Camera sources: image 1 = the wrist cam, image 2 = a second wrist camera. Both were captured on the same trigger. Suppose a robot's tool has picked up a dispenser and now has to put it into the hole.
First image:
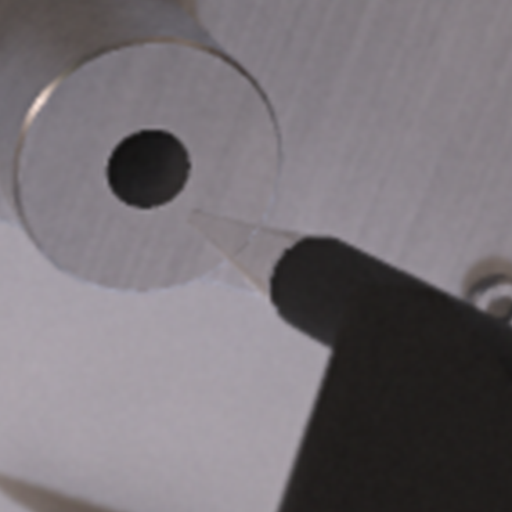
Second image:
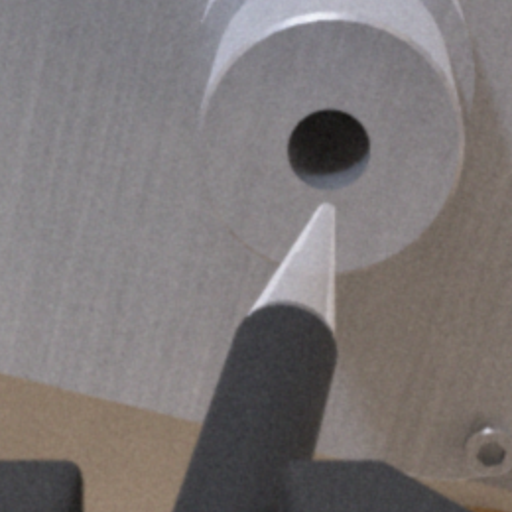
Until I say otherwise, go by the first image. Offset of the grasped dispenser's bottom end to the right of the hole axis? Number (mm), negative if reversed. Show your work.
Tip at [195, 217], hole at [148, 169]
Gap along the axis ≈ 12.4 mm
Pushed straight in, it lands at [149, 162]
Its miss has a component of 0.8 px to the right
Scale that way ≈ 13.8 px/mm
Offset = 0.8 / 13.8 = 0.1 mm
Answer: 0.1
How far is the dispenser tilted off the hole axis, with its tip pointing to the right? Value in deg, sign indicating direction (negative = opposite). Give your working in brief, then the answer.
Tip at [195, 217]
20 mm back along its center line: [323, 287]
If it were straight, that would be at [282, 324]
The difference has a component of 39.2 px to the right
At about 16.26 px/mm, that's 39.2 / 16.26 = 2.4 mm
Its tail end leans asin(2.4 / 20) = 7° that way, so its tip points to the left
Answer: -7
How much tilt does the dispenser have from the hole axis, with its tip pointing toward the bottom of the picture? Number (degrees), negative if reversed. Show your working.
Tip at [195, 217]
20 mm back along its center line: [323, 287]
If it were straight, that would be at [282, 324]
The difference has a component of 35.0 px toward the top of the picture
At about 15.41 px/mm, that's 35.0 / 15.41 = 2.3 mm
Its tail end leans asin(2.3 / 20) = 7° that way, so its tip points toward the bottom of the picture
Answer: 7
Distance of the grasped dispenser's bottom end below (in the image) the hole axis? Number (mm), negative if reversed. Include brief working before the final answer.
Tip at [195, 217], hole at [148, 169]
Gap along the axis ≈ 12.4 mm
Pushed straight in, it lands at [149, 162]
Its miss has a component of 7.0 px toward the top of the picture
Scale that way ≈ 13.26 px/mm
Offset = 7.0 / 13.26 = 0.5 mm
Answer: -0.5
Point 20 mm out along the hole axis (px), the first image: [224, 263]
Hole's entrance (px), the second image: [328, 150]
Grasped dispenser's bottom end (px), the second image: [326, 210]
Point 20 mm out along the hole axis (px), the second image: [326, 240]
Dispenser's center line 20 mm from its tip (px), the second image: [282, 359]
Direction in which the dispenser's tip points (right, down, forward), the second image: [0.20, -0.56, 0.81]
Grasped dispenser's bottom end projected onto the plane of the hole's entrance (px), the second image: [328, 157]
